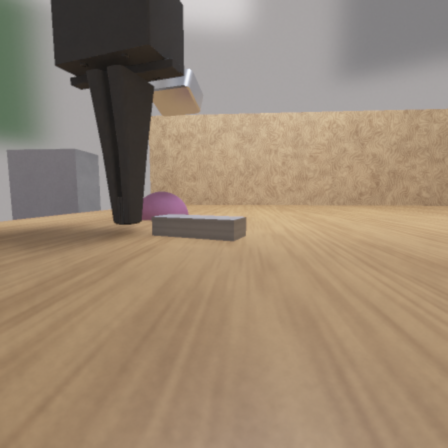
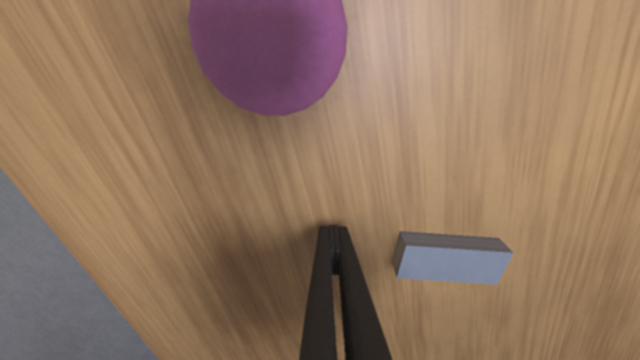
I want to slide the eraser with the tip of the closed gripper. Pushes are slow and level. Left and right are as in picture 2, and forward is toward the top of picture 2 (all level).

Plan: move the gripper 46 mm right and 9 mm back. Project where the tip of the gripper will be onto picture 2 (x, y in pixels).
[416, 250]

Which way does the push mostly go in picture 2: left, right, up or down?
right

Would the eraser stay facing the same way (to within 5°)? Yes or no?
Yes
